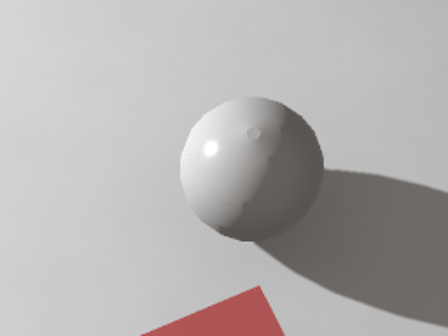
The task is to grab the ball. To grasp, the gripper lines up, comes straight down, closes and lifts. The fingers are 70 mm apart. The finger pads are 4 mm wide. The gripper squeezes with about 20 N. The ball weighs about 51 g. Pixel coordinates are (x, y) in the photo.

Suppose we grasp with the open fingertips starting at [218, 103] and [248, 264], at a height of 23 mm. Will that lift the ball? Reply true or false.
true
